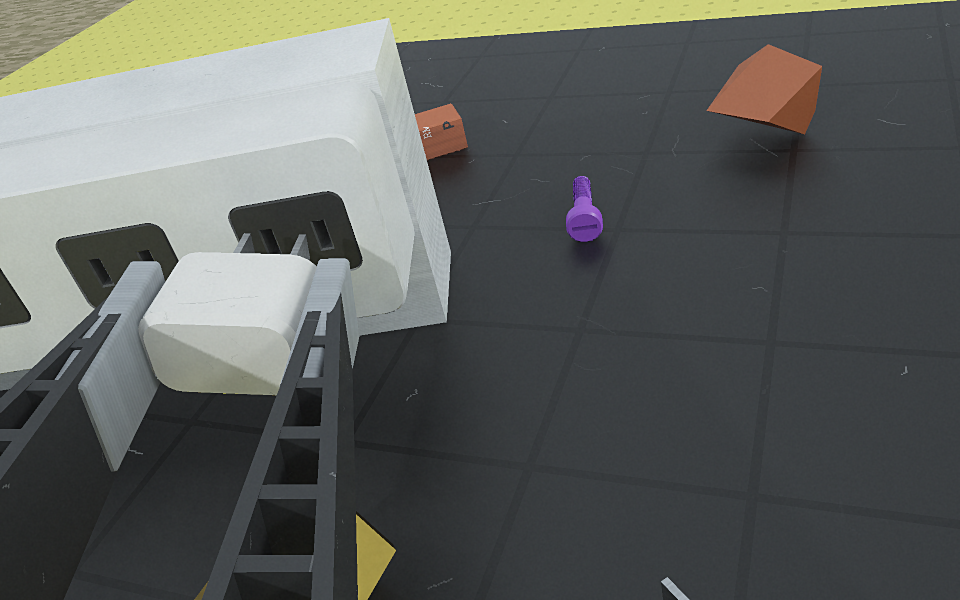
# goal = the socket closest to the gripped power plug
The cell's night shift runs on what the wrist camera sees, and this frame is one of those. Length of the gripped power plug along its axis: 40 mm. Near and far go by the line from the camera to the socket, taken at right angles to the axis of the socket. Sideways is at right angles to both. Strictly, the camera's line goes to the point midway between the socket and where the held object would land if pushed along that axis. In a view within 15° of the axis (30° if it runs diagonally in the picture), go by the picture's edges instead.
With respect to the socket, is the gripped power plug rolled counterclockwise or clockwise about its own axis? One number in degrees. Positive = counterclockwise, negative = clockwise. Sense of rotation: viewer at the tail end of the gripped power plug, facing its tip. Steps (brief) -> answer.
Across its tip, its midline runs from (247, 244) to (308, 245)
Matched to the socket, that would run from (248, 248) to (307, 240)
So it's rolled about 10° clockwise
=> -10
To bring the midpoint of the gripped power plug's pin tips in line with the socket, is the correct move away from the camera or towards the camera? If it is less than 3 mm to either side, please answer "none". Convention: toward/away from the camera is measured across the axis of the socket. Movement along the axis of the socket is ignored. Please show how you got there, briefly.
Tip at (277, 244), socket at (296, 239)
Gap along the axis ≈ 6.0 mm
Pushed straight in, it lands at (282, 230)
Its miss has a component of 3.9 px towards the camera
Scale that way ≈ 3.53 px/mm
Offset = 3.9 / 3.53 = 1.1 mm
=> none
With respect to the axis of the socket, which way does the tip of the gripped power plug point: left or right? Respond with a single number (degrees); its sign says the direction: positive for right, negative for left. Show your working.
Tip at (277, 244)
30 mm back along its center line: (236, 328)
If it were straight, that would be at (247, 327)
The difference has a component of 10.3 px left
At about 5.2 px/mm, that's 10.3 / 5.2 = 2.0 mm
Its tail end leans asin(2.0 / 30) = 4° that way, so its tip points right
=> 4
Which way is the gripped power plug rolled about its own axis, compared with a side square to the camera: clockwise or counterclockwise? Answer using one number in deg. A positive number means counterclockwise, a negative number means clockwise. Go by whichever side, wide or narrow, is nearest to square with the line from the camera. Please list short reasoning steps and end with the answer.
Across its tip, its midline runs from (247, 244) to (308, 245)
Square to the camera, that would run from (248, 230) to (306, 258)
So it's rolled about 31° counterclockwise
=> 31
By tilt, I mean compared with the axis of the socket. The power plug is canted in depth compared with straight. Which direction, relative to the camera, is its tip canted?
Toward the camera
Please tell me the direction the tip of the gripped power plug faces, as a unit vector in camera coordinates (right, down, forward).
[0.09, -0.61, 0.79]
